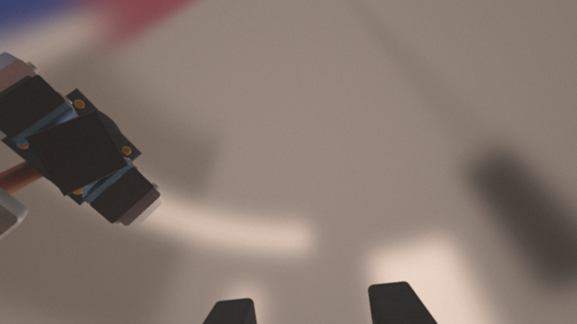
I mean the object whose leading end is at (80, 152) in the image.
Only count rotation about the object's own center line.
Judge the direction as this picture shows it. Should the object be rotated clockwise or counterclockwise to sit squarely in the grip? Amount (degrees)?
Counterclockwise, 15°
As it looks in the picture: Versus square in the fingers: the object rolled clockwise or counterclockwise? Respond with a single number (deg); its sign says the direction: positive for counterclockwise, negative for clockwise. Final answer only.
-15
